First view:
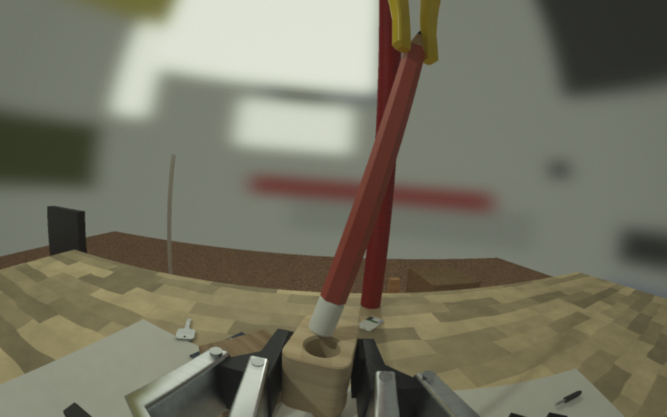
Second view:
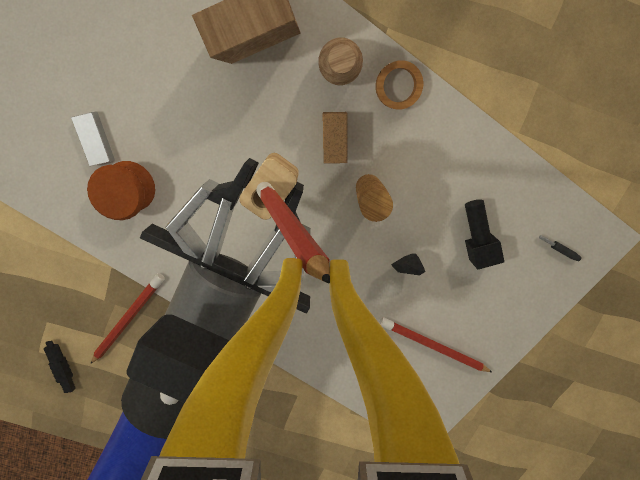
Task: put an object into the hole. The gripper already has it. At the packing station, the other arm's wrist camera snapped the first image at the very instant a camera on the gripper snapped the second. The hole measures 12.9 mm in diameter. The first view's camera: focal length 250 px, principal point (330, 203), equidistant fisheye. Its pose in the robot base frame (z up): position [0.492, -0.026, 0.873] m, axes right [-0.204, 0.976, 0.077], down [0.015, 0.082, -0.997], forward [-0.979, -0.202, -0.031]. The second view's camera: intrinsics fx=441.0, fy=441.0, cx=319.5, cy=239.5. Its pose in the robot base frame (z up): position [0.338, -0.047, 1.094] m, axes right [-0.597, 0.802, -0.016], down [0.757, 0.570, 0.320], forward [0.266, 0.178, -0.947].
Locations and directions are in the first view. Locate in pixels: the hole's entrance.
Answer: (323, 345)
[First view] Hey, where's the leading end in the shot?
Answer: (320, 331)
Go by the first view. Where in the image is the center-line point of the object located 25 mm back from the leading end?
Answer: (342, 273)
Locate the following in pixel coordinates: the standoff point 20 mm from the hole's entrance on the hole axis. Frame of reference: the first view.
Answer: (328, 297)
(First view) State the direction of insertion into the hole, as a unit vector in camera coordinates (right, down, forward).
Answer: [-0.10, 0.99, 0.03]
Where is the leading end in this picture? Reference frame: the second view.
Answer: (264, 189)
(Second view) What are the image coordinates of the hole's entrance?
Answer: (262, 198)
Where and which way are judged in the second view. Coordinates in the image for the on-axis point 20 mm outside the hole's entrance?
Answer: (259, 207)
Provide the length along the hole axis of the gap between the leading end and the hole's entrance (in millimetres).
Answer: 2.0
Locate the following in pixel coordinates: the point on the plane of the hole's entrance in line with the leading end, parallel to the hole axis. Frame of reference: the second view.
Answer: (264, 188)
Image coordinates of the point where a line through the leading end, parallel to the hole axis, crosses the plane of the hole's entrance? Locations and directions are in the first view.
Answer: (319, 336)
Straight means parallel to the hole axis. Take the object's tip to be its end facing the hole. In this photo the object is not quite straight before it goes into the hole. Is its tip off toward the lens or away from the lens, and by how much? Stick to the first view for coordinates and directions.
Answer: Toward the lens, 7°
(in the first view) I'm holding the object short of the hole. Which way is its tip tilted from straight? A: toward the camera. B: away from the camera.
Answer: A
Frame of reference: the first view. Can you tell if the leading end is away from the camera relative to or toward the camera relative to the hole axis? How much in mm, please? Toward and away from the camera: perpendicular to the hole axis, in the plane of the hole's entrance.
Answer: 6.6 mm away
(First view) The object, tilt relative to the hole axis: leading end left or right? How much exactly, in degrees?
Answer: 14 degrees left
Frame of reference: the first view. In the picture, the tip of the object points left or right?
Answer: left
